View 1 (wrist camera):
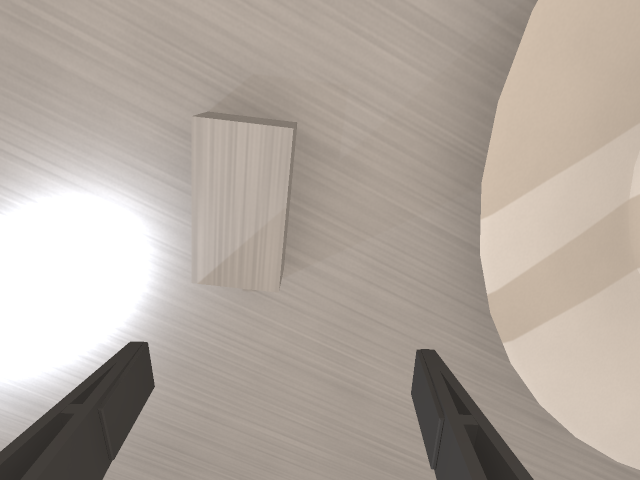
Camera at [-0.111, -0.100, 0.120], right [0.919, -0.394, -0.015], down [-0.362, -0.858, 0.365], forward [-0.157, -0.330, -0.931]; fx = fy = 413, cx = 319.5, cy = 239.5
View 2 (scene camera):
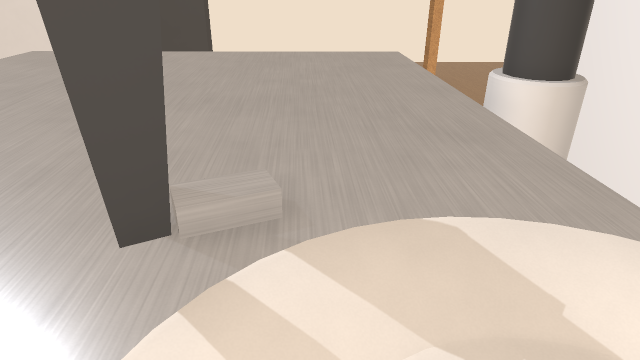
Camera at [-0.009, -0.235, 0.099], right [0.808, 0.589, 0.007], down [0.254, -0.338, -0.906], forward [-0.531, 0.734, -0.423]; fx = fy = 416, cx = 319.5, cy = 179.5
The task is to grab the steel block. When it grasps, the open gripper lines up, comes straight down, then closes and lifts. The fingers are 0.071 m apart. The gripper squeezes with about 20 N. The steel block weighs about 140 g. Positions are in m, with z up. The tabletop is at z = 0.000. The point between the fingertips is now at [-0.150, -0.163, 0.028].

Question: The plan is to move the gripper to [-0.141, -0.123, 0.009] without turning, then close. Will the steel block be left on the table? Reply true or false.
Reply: false

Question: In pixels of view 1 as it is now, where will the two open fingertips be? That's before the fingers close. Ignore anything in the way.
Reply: [131, 203] and [385, 209]
